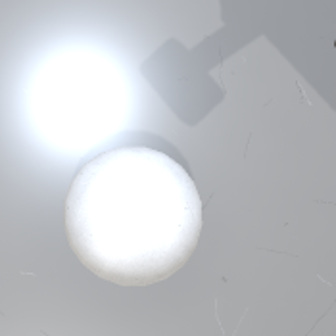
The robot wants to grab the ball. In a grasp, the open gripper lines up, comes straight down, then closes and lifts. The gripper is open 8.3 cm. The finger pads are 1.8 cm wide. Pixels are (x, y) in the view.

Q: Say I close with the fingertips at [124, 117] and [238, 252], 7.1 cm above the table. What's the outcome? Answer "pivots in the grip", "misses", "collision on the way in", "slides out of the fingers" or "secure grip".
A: misses
